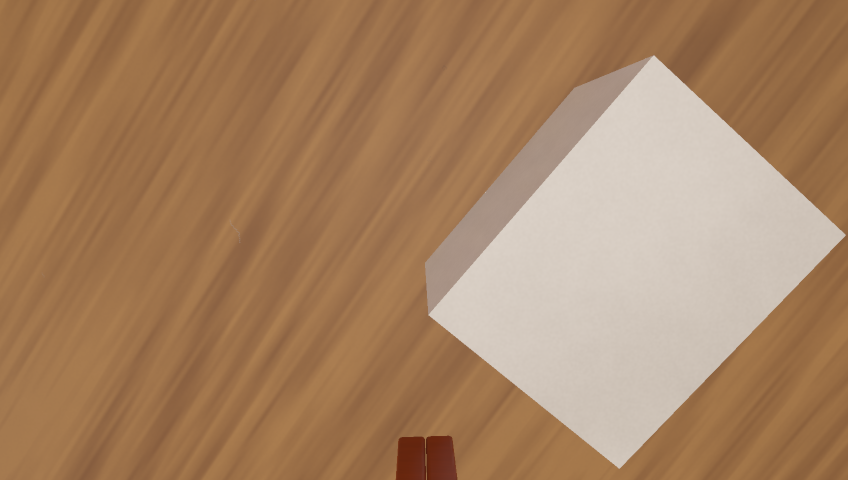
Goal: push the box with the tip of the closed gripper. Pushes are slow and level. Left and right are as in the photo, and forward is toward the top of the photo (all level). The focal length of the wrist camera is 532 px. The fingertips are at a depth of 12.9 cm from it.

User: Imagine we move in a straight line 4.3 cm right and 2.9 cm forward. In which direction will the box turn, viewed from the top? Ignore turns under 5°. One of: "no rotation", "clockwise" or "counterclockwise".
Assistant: counterclockwise

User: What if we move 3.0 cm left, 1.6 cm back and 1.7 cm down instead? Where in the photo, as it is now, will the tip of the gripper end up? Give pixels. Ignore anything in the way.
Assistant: (319, 476)

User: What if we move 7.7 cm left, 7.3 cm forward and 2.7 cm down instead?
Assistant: (137, 155)

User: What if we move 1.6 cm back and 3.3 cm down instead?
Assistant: (424, 445)
